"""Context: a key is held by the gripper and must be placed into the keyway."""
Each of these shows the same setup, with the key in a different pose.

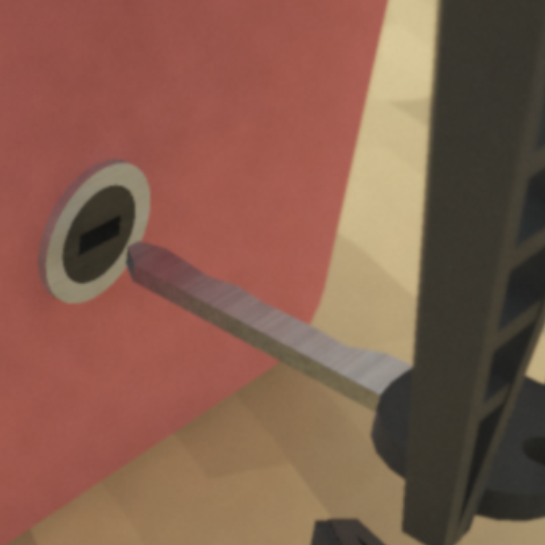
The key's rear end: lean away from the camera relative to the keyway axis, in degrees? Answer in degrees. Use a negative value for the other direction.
0.0

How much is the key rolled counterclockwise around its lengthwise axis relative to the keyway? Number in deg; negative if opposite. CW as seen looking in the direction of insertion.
0.0

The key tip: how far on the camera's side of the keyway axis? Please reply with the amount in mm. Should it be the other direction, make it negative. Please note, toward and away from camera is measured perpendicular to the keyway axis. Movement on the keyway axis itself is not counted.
0.0

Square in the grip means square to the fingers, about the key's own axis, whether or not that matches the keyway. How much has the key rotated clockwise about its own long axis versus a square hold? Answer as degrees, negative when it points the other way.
0.0

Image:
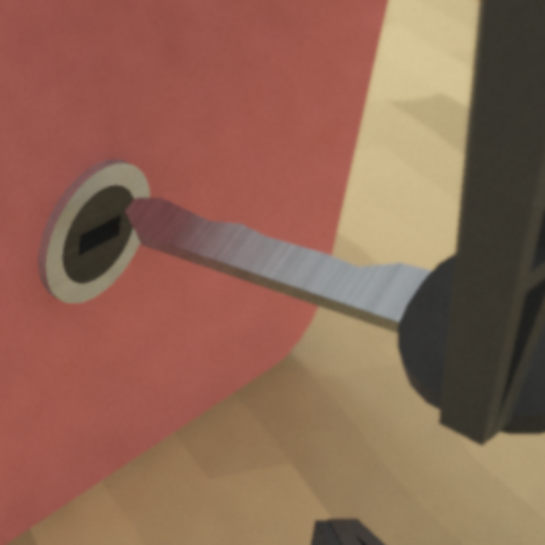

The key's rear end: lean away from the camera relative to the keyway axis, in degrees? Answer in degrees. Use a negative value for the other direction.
-1.6

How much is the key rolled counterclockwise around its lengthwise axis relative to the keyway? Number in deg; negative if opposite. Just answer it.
28.0

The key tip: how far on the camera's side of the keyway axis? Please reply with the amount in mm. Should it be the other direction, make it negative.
2.4

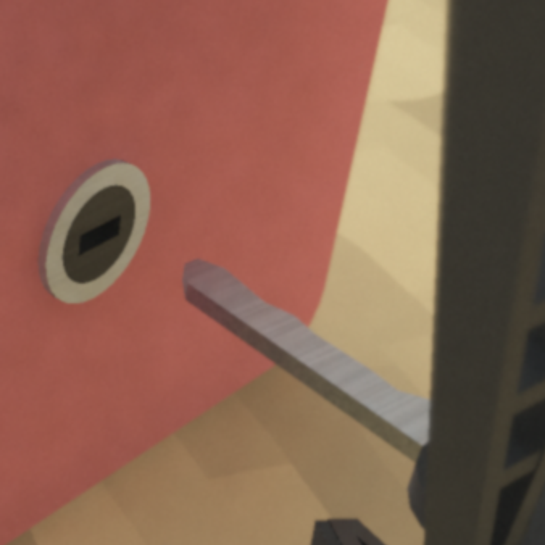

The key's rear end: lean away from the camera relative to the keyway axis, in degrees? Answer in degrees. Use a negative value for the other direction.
-6.5

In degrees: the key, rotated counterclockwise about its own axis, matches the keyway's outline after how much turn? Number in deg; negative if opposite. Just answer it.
0.0

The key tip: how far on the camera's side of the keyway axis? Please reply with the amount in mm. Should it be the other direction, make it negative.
0.9

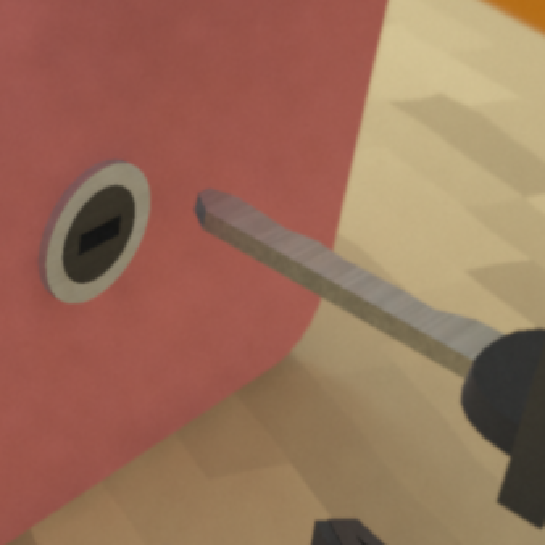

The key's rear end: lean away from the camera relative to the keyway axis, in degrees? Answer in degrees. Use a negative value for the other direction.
1.4

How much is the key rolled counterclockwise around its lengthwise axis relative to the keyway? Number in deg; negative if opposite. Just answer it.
-3.1

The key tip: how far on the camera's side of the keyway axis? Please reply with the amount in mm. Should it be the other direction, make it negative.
2.7
